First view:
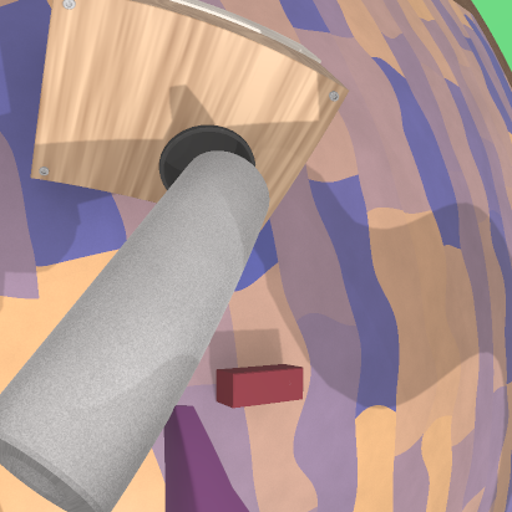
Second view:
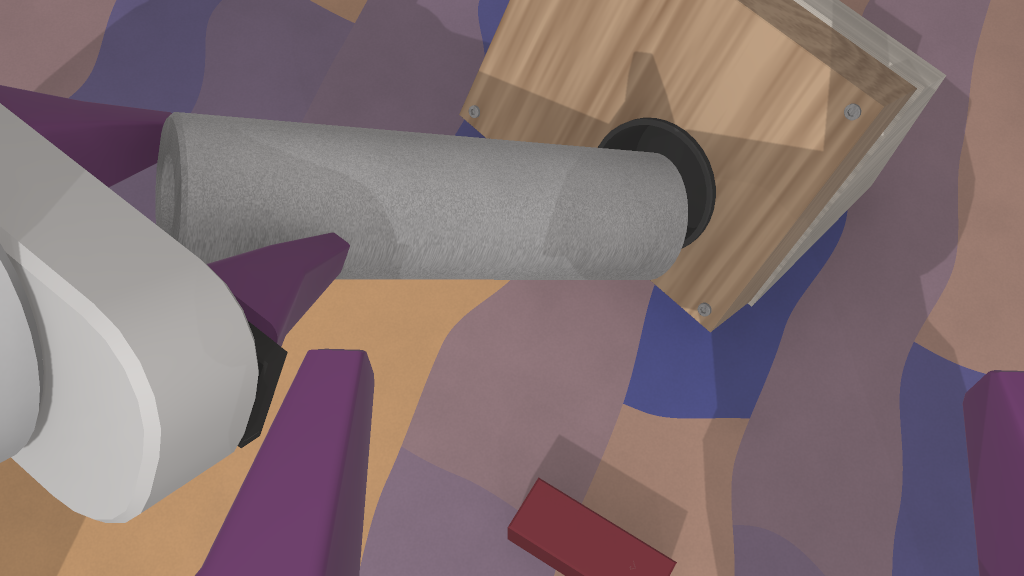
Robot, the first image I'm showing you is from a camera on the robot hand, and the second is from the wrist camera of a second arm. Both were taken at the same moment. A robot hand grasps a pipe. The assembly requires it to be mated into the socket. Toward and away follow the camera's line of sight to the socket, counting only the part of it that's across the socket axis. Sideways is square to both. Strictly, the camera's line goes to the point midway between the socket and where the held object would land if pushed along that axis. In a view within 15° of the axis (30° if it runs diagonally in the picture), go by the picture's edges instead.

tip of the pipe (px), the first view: [225, 192]
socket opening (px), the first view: [208, 170]
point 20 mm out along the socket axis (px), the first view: [217, 200]
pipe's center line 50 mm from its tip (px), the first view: [184, 260]
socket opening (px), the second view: [648, 188]
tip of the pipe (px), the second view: [647, 216]
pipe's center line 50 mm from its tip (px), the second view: [496, 210]
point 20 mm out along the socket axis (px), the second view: [613, 204]
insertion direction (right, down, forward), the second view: [0.59, -0.31, 0.75]
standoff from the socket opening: 9 mm
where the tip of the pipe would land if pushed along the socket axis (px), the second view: [661, 209]
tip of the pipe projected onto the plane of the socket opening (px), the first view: [221, 179]
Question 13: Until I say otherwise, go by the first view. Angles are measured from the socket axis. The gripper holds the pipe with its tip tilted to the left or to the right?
The tip is tilted to the right.
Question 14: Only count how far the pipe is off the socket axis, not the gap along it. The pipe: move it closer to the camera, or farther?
Closer
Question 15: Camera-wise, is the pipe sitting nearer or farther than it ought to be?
farther
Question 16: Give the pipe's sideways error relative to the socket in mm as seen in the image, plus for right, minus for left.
+4 mm
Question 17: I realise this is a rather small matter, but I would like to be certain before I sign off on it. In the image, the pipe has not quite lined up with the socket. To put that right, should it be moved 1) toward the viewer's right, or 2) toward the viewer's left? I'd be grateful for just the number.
2
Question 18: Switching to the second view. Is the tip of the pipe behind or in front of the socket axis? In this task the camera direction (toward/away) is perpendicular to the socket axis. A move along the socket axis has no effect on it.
in front
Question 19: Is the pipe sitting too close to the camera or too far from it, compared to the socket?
Too close
